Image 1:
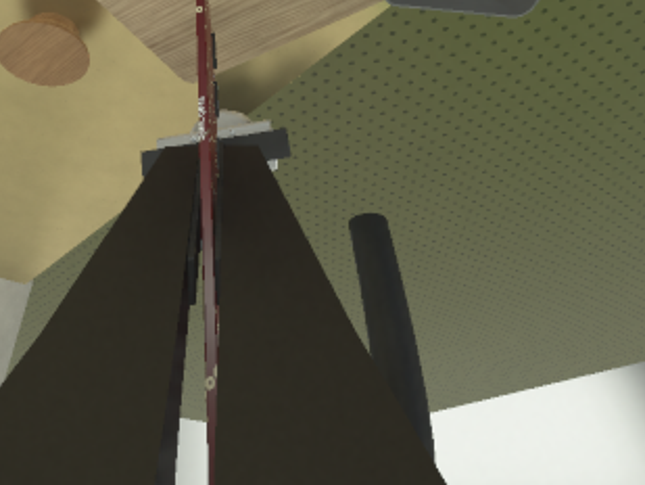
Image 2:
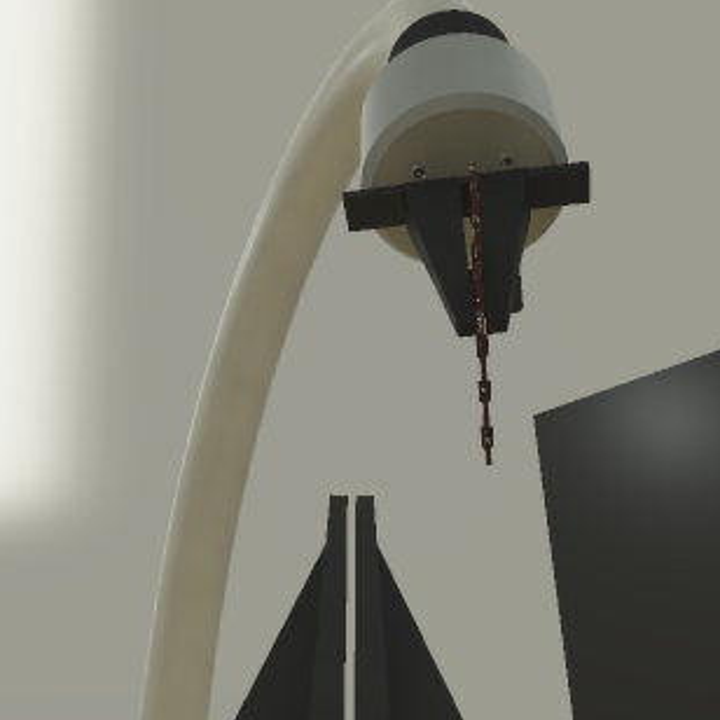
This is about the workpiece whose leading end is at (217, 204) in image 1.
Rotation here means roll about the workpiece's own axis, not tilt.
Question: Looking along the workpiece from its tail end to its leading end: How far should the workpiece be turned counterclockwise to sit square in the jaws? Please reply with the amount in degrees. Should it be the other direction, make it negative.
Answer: -3

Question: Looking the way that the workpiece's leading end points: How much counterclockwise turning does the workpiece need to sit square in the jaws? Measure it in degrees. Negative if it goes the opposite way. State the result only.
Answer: -3

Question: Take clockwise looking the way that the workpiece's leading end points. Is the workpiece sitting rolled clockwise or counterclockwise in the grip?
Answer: counterclockwise
